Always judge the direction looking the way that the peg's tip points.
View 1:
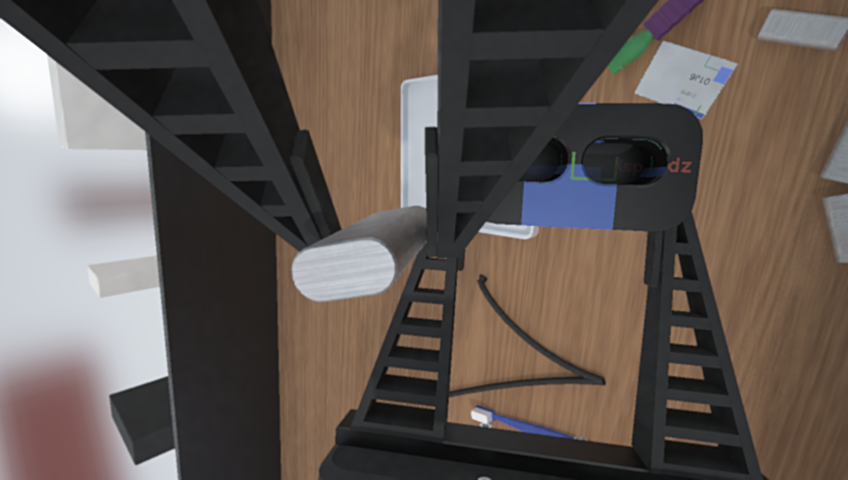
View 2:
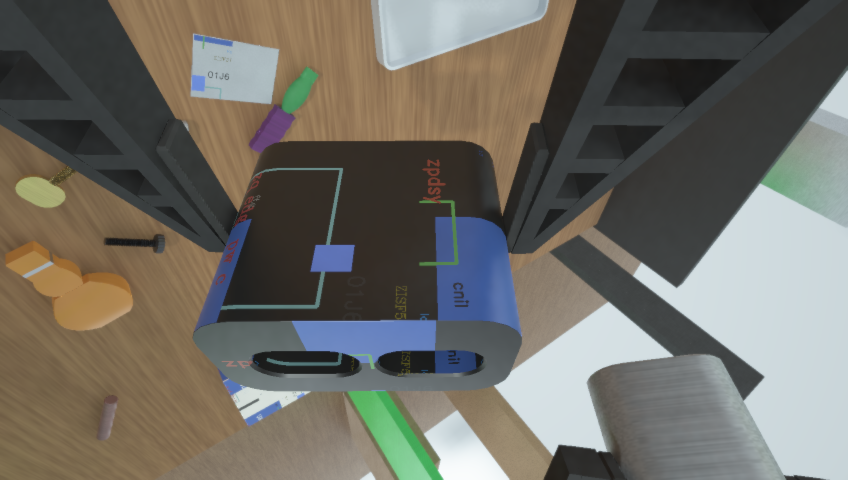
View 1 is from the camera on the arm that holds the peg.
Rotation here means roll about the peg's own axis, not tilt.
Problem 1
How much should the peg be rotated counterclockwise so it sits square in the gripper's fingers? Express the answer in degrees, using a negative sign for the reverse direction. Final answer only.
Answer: -10

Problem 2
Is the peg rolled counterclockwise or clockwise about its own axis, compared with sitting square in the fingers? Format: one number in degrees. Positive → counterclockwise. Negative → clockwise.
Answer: 10
